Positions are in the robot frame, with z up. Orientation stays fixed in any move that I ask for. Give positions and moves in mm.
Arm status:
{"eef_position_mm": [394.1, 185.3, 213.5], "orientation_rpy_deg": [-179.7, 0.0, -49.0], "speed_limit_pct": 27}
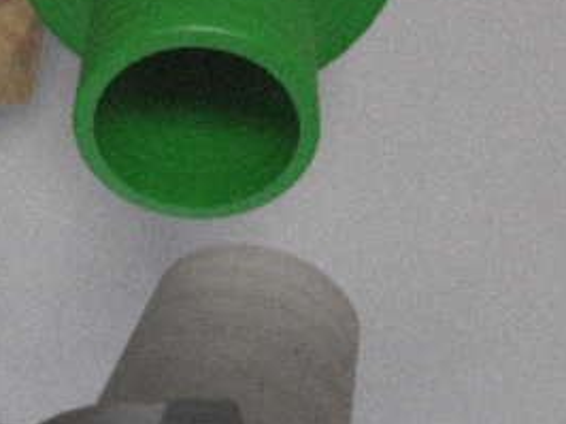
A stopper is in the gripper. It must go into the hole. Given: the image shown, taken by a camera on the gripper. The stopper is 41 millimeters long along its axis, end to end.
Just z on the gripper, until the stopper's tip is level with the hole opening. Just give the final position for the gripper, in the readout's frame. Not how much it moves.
[394.1, 185.3, 182.1]
